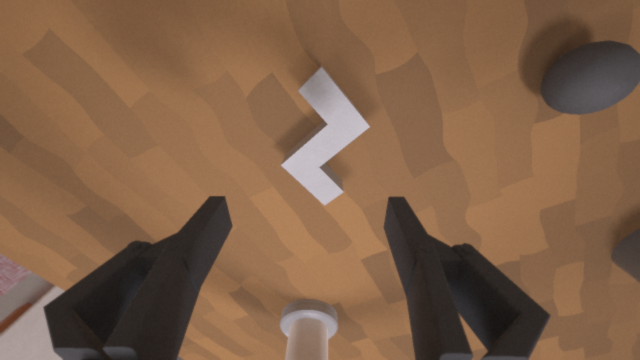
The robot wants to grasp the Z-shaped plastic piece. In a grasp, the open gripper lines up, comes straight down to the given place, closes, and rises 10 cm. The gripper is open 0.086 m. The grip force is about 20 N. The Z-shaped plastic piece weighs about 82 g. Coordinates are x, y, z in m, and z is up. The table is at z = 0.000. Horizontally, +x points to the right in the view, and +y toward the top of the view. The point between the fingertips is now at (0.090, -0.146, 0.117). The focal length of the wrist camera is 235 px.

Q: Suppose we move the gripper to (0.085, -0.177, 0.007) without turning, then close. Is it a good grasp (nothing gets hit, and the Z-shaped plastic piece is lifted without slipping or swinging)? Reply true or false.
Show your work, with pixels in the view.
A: Open fingertips: (267, 169) and (352, 169)
Their height above the table: 0.007 m
Way in: clear.
The fingers overlap it by 0.016 m from their tips.
Width at the pads: 0.048 m
Once gripped, the pads press on it head-on.
Weight: about 82 g
Center of mass: (323, 142), 0.033 m horizontally from the middle of where it's gripped
The pads can hold that.
Answer: true
